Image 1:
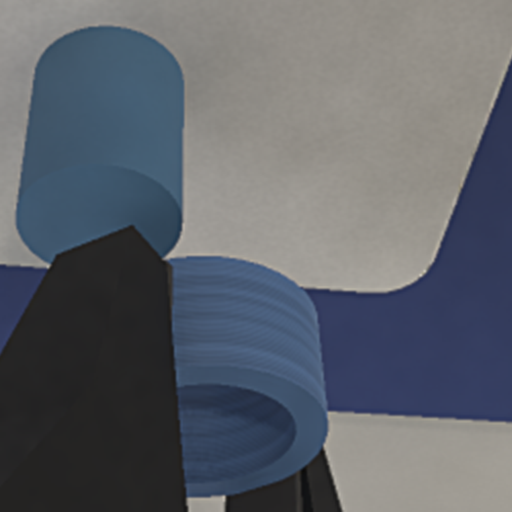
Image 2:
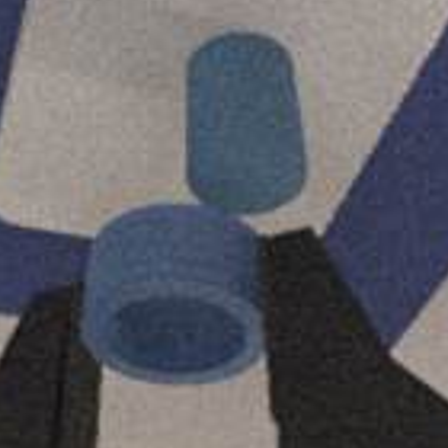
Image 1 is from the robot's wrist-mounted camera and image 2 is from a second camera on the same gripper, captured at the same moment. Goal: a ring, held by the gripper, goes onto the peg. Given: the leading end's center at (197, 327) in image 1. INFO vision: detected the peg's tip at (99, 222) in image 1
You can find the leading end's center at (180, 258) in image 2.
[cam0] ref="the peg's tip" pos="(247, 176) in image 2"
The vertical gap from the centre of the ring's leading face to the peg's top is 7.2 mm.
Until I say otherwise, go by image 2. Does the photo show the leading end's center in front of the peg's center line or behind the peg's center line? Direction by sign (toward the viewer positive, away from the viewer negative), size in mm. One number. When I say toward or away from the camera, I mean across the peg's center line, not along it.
-8.0
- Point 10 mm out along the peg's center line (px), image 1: (94, 301)
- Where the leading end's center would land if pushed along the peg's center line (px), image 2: (180, 217)

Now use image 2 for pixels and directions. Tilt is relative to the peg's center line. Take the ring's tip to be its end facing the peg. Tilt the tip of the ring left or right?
Left
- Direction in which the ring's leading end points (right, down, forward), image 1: [-0.07, -0.74, 0.67]
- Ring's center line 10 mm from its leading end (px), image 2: (176, 321)
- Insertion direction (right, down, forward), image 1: [-0.05, -0.70, 0.71]

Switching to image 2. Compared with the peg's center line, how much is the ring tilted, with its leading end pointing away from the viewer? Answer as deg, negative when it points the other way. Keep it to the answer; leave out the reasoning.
-1
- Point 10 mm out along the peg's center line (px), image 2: (251, 233)
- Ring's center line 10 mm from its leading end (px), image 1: (200, 414)
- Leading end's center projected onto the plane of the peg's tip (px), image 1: (197, 272)
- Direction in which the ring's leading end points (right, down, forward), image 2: [0.01, -0.71, 0.71]
